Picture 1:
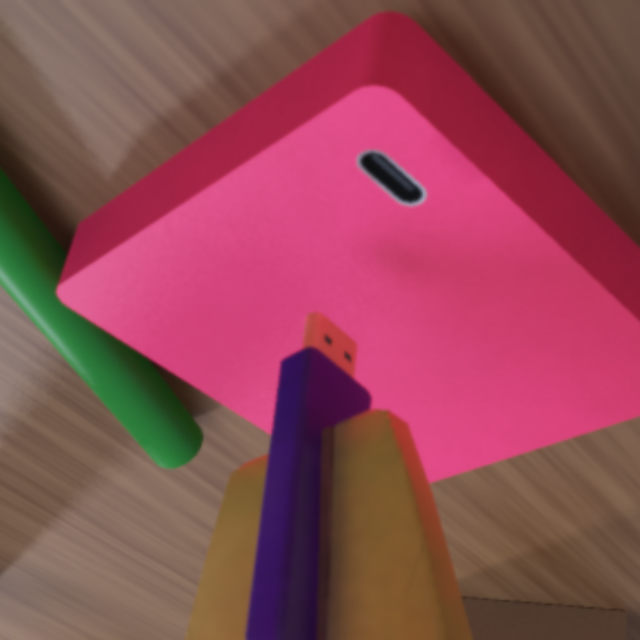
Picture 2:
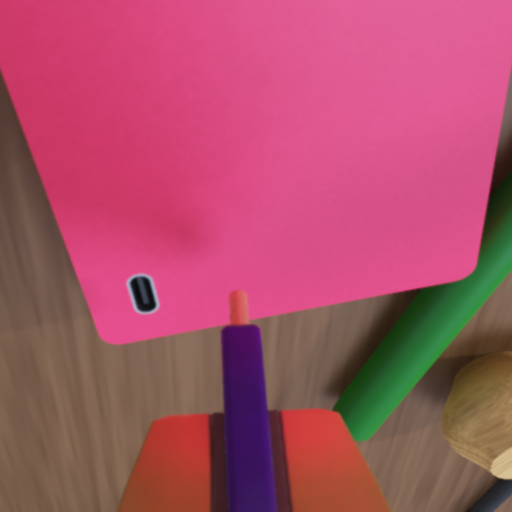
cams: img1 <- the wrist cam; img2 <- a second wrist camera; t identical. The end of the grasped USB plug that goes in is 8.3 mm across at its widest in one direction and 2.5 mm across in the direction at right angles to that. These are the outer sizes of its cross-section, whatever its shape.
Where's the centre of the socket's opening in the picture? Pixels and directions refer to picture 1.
(391, 178)
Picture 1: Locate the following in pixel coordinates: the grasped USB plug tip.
(332, 330)
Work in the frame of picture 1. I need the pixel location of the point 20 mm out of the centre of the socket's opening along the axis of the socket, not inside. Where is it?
(365, 321)
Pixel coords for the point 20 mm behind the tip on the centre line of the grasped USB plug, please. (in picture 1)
(317, 469)
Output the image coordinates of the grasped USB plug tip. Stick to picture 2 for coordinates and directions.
(238, 307)
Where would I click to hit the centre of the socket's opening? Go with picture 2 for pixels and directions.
(143, 294)
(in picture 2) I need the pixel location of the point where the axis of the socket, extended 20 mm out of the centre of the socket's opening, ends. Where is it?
(153, 407)
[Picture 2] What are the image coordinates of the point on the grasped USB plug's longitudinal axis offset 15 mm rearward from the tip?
(244, 403)
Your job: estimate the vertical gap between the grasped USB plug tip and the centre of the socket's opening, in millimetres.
11.2 mm
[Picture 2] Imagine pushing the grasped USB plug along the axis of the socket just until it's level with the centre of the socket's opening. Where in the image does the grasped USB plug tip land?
(226, 249)
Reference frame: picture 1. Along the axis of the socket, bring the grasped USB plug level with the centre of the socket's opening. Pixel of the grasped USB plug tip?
(346, 257)
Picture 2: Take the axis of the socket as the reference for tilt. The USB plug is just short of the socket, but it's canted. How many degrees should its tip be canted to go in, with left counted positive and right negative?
+6.4°
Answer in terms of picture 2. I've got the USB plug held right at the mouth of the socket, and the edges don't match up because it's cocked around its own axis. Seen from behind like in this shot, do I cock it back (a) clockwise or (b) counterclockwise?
b
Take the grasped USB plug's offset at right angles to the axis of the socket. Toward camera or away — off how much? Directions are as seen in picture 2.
7.5 mm toward the camera.
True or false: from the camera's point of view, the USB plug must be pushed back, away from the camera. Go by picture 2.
True
